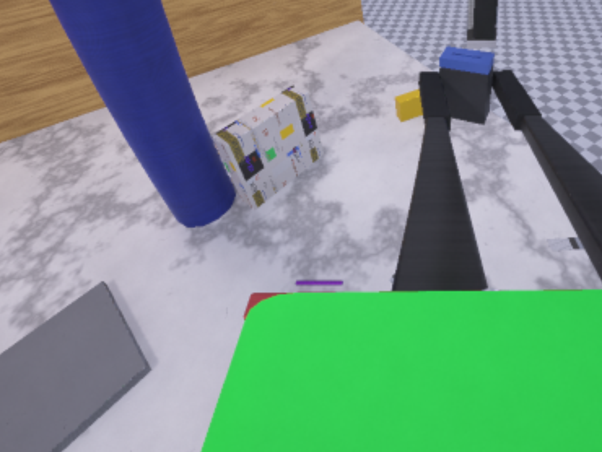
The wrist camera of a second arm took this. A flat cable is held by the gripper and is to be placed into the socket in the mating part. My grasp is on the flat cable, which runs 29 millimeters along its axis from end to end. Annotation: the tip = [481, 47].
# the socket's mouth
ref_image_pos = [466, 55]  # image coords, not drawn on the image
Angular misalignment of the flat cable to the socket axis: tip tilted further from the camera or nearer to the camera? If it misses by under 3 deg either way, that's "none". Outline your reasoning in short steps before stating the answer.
If it were straight, the flat cable would be seen about 61° from end-on
It's seen about 55° from end-on
Its tail end leans 61 - 55 = 6° nearer to the camera, so its tip points further from the camera
Answer: Further

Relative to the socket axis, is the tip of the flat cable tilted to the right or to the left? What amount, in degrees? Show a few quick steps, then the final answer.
Tip at [481, 47]
10 mm back along its center line: [482, 28]
If it were straight, that would be at [482, 27]
The difference has a component of 0.7 px to the left
At about 2.47 px/mm, that's 0.7 / 2.47 = 0.3 mm
Its tail end leans asin(0.3 / 10) = 2° that way, so its tip points to the right
Answer: Right, 2 deg

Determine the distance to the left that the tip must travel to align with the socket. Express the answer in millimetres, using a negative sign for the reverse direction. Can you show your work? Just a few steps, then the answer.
Tip at [481, 47], socket at [466, 55]
Gap along the axis ≈ 7.2 mm
Pushed straight in, it lands at [480, 62]
Its miss has a component of 13.9 px to the right
Scale that way ≈ 2.27 px/mm
Offset = 13.9 / 2.27 = 6.1 mm
Answer: 6.1

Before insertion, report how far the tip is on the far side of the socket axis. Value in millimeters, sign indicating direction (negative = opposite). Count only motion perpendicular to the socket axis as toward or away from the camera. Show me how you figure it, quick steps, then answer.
Tip at [481, 47], socket at [466, 55]
Gap along the axis ≈ 7.2 mm
Pushed straight in, it lands at [480, 62]
Its miss has a component of 6.5 px nearer to the camera
Scale that way ≈ 1.14 px/mm
Offset = 6.5 / 1.14 = 5.7 mm
Answer: -5.7

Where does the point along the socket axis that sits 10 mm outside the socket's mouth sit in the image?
[467, 35]

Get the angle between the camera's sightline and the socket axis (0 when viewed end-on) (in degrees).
60 deg
